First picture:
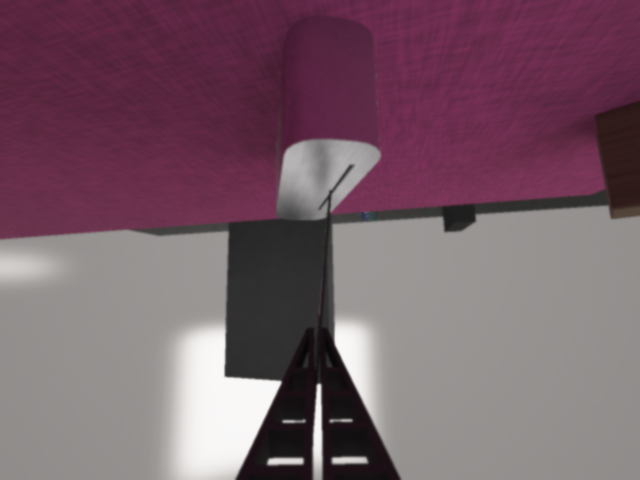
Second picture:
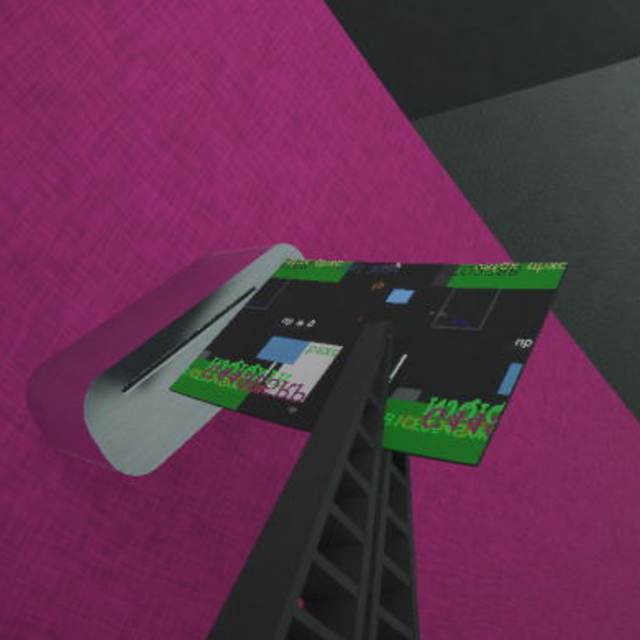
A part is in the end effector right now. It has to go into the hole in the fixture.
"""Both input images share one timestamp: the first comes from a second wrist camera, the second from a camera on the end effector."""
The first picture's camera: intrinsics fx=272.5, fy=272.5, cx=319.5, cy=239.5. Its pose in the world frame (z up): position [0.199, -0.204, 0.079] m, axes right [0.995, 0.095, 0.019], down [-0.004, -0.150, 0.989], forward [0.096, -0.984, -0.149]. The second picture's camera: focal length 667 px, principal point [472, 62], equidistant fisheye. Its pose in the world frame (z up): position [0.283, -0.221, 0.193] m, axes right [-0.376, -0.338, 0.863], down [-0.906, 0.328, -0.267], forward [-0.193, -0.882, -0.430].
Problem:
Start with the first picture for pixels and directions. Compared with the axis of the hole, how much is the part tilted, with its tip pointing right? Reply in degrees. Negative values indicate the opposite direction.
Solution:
5.3
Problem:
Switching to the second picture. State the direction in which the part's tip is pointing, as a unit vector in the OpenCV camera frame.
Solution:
[-0.87, 0.15, 0.47]
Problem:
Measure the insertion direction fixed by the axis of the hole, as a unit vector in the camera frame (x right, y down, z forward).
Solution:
[-0.86, 0.27, 0.43]
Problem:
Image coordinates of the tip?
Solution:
[231, 320]
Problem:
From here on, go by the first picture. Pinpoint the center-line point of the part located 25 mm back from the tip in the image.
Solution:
[323, 272]
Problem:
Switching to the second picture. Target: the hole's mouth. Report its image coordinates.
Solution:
[194, 336]
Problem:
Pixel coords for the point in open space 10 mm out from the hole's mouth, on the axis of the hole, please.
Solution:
[217, 336]
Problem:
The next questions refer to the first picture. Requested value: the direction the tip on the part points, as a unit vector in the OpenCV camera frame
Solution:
[0.08, -0.97, 0.23]
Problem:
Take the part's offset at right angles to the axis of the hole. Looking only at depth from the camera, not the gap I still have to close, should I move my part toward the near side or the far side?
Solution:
Toward the near side.
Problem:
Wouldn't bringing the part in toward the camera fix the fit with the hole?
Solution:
Yes
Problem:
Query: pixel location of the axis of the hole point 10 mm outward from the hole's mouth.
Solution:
[332, 216]
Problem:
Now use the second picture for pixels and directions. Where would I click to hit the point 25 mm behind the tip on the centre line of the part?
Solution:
[298, 331]
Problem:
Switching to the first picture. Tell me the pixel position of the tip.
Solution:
[327, 215]
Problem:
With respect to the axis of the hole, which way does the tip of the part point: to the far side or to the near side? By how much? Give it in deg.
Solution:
5.0° to the far side
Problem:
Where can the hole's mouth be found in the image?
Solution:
[332, 192]
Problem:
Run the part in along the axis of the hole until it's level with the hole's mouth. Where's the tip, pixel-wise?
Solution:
[327, 198]
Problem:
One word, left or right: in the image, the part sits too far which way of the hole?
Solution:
left
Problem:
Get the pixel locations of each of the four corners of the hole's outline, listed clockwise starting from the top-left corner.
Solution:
[349, 166], [353, 166], [321, 209], [318, 209]
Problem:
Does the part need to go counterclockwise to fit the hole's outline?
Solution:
No
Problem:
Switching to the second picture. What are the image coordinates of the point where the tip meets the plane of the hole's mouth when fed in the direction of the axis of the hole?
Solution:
[215, 321]
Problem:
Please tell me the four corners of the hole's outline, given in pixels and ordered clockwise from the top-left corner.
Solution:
[125, 387], [252, 288], [254, 291], [127, 391]
